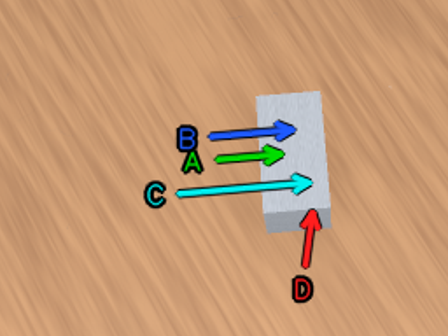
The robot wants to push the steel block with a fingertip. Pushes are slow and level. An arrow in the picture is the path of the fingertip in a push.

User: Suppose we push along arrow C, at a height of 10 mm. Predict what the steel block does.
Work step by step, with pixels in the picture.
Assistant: The push goes from (179, 193) to (308, 182).
In the picture, it goes mostly right.
The center of mass is at (293, 162). Projected to the push's height, it's at (294, 167).
The push's line passes below the center of mass.
Pushing right, below the center of mass, turns it counterclockwise.
Answer: It slides, and turns counterclockwise by about 45° (seen from above).
